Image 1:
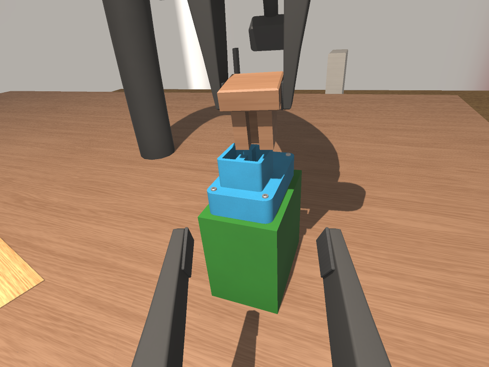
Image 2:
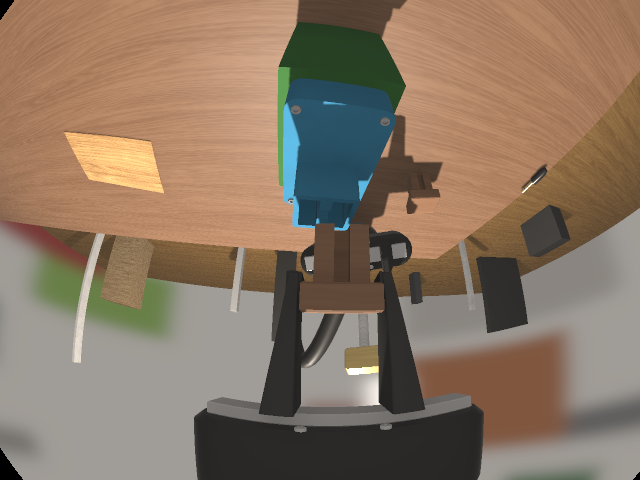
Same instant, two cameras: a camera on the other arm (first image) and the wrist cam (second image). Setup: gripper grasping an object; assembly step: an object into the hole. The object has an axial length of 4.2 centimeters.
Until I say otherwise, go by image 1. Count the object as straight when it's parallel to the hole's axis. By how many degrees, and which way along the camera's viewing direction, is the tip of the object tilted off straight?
6° away from the camera
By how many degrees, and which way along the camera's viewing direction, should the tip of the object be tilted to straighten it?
6° toward the camera
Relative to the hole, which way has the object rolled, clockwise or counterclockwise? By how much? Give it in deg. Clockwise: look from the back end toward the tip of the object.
8° counterclockwise
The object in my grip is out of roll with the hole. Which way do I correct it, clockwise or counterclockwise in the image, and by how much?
Clockwise, by 8°.
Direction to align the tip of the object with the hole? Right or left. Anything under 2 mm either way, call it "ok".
left
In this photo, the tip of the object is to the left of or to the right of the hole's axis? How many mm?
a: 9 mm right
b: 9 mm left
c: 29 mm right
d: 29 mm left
a
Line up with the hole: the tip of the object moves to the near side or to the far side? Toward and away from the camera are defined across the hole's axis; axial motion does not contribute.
far side
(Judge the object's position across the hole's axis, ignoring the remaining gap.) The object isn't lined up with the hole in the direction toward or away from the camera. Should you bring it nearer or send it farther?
Farther
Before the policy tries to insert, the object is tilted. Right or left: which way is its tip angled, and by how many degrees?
Right, 2 degrees
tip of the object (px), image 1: (257, 140)
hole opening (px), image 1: (245, 152)
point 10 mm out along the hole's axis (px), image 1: (245, 139)
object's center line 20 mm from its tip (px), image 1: (255, 114)
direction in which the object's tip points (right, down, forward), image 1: [0.11, 0.81, 0.58]
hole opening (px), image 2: (323, 214)
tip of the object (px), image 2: (340, 232)
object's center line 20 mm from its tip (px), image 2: (340, 269)
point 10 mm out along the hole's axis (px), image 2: (323, 231)
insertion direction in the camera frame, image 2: [0.01, -0.90, 0.44]
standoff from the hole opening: 10 mm
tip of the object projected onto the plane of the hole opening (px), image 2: (340, 216)
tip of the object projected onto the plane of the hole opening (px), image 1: (257, 153)
